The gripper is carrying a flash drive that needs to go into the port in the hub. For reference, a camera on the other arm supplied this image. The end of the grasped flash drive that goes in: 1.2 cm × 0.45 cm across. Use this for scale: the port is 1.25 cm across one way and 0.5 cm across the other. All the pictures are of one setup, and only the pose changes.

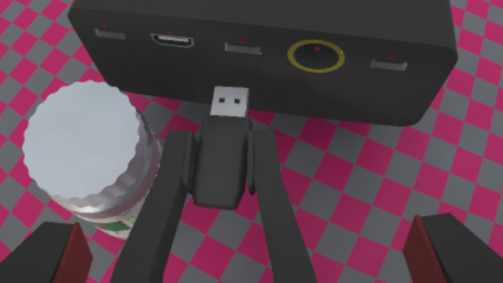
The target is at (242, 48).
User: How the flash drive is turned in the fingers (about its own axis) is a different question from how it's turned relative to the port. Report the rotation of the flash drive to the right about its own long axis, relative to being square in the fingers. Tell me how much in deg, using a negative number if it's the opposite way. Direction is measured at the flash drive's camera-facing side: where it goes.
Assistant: 0.0
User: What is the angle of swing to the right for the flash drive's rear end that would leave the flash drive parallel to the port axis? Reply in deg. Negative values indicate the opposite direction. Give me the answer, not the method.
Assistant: -3.3
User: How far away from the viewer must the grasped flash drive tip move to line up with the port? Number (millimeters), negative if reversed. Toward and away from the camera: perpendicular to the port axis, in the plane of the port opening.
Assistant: -10.0
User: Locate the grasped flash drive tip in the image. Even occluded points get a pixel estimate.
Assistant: (232, 89)

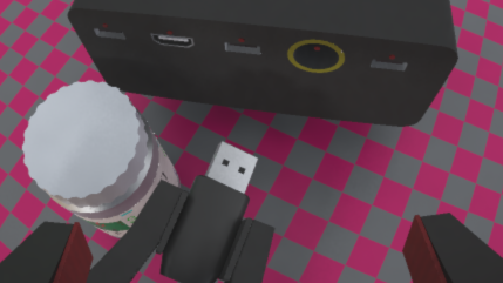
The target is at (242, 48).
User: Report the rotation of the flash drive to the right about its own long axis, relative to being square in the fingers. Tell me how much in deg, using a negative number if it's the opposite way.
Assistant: 7.4
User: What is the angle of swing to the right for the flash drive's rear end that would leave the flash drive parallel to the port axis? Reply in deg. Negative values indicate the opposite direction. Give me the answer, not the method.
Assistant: 10.5
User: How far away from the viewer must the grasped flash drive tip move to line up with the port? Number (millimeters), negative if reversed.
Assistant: 2.7
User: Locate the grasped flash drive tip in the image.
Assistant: (238, 150)
